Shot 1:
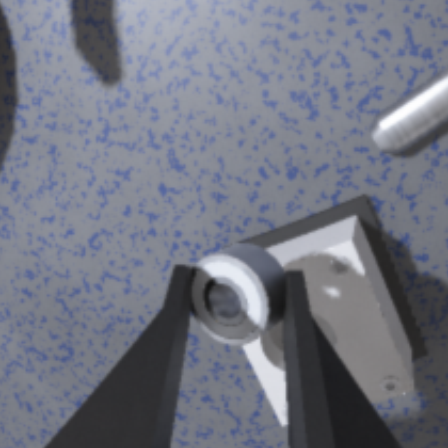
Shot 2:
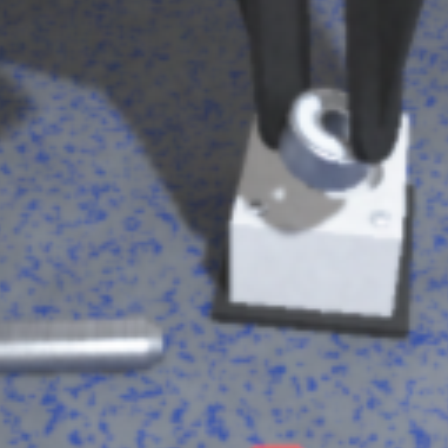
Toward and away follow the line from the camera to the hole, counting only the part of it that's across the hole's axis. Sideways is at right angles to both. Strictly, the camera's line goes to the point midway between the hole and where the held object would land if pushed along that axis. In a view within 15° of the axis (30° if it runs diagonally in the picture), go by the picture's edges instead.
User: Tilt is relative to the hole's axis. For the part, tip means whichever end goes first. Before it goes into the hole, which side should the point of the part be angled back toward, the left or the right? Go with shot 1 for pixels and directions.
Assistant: It should be angled back toward the left.

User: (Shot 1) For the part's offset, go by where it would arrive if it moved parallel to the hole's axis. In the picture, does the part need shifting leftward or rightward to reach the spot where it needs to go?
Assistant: It needs shifting rightward.

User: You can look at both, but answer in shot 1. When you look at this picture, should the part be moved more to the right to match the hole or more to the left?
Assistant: right

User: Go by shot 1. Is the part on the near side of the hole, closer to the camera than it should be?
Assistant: Yes

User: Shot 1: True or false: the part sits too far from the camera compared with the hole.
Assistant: False

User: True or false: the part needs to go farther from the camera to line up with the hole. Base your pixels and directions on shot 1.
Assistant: True
